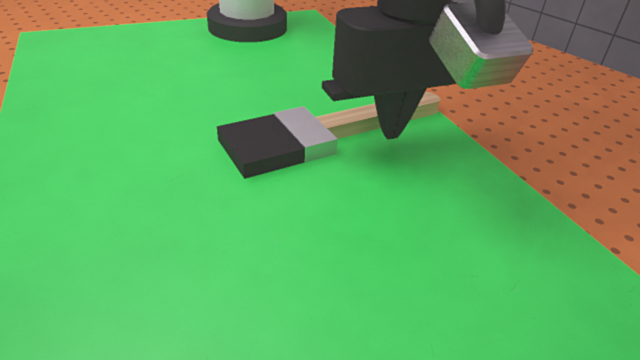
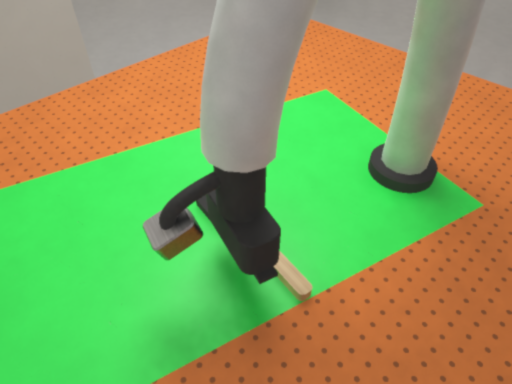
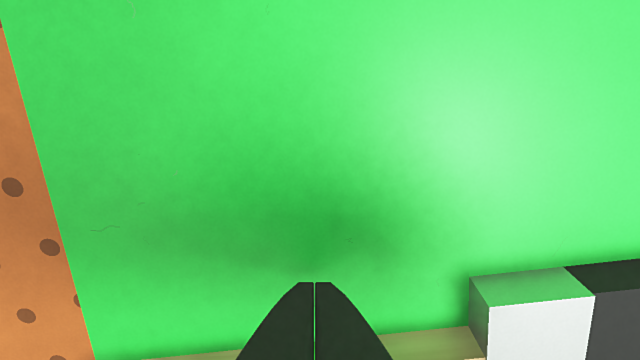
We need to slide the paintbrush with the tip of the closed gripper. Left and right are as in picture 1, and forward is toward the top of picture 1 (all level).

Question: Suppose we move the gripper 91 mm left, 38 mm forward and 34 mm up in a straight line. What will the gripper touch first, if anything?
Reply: Nothing
